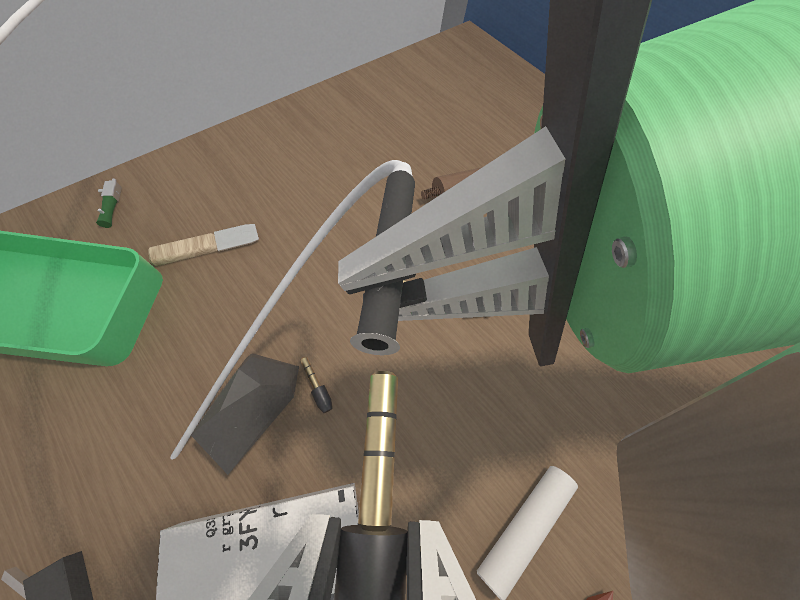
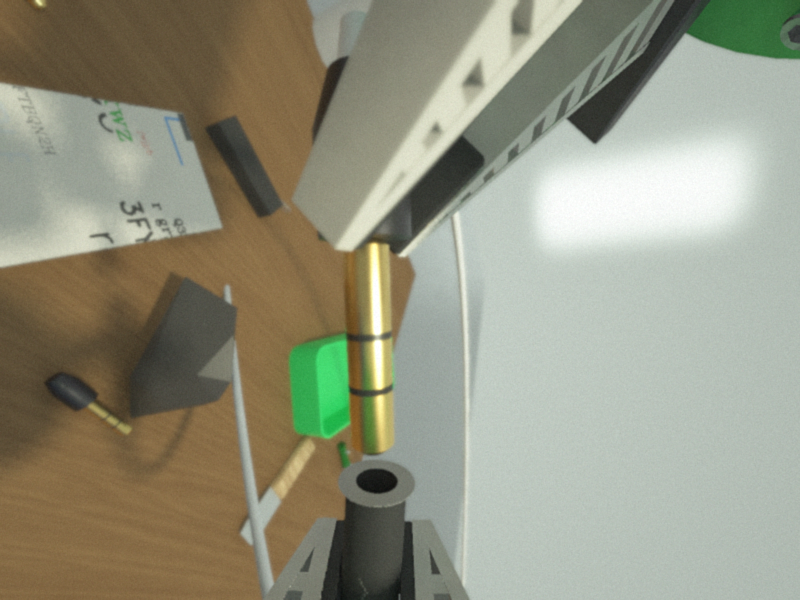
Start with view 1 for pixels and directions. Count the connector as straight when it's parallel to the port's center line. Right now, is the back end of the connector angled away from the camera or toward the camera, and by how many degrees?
Away from the camera, 4 degrees
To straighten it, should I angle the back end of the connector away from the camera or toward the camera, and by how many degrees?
Toward the camera, 4 degrees
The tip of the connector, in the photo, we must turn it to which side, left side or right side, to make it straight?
right
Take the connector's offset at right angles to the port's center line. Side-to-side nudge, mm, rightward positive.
-3 mm
